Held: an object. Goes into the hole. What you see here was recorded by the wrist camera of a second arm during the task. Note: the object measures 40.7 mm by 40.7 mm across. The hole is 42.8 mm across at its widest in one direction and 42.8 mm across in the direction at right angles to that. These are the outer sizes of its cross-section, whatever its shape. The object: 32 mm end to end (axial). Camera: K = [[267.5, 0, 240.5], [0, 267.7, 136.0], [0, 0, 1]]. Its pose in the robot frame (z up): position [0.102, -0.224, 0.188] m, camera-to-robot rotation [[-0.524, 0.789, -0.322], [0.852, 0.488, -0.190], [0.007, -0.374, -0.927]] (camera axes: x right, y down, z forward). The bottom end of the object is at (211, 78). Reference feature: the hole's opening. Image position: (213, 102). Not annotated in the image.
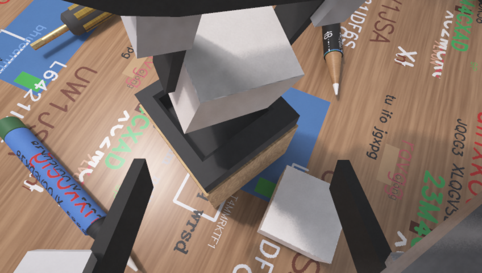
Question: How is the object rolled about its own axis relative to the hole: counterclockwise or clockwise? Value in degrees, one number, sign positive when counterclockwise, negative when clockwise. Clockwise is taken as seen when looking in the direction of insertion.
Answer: -13
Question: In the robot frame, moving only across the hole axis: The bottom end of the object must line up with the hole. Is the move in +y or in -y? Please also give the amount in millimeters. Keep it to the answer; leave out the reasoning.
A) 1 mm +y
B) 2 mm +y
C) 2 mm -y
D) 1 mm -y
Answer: C
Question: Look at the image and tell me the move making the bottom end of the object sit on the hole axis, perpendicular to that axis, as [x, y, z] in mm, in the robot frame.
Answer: [-1.0, -2.4, 0.0]
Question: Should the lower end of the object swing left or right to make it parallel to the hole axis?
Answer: Right
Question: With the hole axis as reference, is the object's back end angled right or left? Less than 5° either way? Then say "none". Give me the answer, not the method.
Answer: Right
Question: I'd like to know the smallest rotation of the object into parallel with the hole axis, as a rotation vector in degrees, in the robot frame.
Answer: [19, 6, 0]
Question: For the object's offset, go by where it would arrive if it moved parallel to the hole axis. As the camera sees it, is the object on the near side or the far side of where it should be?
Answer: the near side
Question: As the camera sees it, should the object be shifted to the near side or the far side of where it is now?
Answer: the far side
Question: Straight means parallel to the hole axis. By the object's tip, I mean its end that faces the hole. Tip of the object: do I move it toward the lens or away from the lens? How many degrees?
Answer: Toward the lens, 9°
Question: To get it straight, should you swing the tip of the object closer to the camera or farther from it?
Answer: closer
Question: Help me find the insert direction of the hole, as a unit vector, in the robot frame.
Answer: [0.00, 0.00, -1.00]
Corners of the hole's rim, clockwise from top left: (157, 97), (221, 56), (269, 108), (203, 156)
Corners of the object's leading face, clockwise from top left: (149, 46), (233, 32), (267, 108), (184, 134)
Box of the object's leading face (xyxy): [149, 32, 267, 134]
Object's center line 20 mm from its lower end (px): (223, 53)
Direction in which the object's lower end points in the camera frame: [-0.34, 0.28, 0.90]
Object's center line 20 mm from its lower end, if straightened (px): (206, 47)
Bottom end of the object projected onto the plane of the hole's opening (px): (215, 106)
